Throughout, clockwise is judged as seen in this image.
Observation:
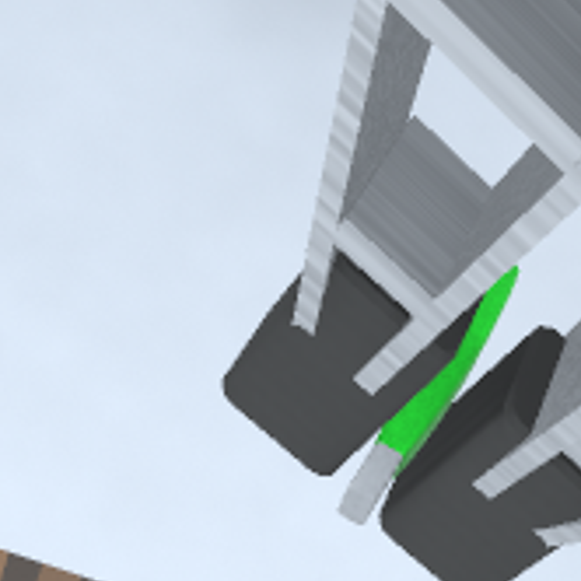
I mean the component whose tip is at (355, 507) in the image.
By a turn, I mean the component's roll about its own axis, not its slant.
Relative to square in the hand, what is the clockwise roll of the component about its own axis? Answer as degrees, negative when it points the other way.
-18
